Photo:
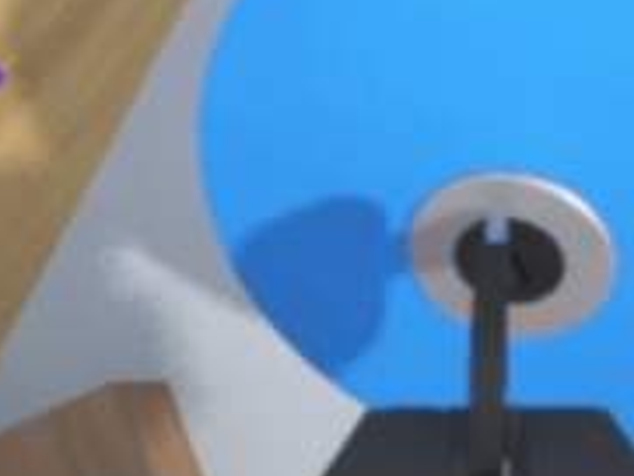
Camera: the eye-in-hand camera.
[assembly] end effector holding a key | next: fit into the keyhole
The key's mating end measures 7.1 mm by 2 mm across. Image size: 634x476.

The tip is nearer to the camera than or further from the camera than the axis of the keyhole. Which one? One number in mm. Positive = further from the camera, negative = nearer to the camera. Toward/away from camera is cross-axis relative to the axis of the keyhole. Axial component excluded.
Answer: -5.1
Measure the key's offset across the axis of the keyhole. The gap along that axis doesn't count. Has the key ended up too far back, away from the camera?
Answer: No
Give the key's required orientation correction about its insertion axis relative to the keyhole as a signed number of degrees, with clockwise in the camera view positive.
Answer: -29°
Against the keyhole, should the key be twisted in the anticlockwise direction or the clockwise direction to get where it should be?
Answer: anticlockwise
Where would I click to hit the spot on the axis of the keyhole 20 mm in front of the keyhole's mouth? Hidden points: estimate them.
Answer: (474, 369)
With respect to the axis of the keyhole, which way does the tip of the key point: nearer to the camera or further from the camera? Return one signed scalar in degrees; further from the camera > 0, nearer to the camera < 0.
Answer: 7
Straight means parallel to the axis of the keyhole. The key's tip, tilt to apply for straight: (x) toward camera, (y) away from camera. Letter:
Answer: x
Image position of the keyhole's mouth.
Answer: (508, 261)
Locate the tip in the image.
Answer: (497, 230)
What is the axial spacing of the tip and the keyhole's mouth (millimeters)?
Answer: 1.6 mm
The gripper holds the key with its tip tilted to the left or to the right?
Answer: The tip is tilted to the left.
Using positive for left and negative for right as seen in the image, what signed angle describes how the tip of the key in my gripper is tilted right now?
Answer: 8°
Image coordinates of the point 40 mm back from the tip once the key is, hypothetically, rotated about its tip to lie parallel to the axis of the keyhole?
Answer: (412, 471)
